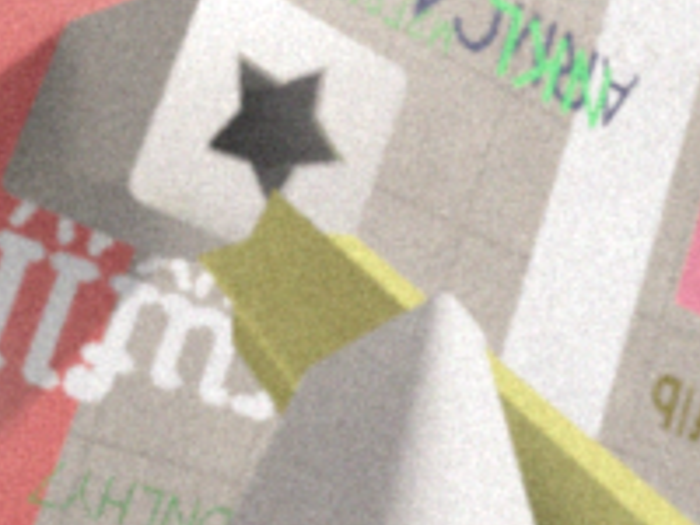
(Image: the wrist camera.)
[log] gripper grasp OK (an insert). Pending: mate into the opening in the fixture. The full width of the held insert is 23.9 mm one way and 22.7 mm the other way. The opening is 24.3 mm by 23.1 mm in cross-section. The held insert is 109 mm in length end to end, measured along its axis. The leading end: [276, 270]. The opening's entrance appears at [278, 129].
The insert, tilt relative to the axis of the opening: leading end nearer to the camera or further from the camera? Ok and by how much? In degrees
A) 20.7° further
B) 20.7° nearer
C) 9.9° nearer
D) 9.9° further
D
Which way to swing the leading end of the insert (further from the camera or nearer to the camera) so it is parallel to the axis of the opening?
nearer
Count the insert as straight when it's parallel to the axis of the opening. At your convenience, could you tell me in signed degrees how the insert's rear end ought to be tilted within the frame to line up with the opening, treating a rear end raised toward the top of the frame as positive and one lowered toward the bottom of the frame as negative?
+16.0°
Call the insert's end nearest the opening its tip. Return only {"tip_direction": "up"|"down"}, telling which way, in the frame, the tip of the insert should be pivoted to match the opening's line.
{"tip_direction": "down"}
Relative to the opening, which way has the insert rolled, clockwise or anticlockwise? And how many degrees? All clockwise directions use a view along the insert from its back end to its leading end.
clockwise, 22.9°
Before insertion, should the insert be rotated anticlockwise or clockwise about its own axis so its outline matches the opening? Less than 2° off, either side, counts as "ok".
anticlockwise
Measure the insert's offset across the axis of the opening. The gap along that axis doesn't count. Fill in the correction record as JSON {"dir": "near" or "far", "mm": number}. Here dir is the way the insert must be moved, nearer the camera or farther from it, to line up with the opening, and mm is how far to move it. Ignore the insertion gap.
{"dir": "far", "mm": 7}
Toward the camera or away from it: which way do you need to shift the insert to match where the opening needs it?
Away
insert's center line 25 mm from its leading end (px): [338, 338]
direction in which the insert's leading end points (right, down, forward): [-0.30, -0.28, 0.91]
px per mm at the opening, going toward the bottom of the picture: 6.3
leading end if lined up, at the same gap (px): [323, 125]
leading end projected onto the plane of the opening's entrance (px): [233, 263]
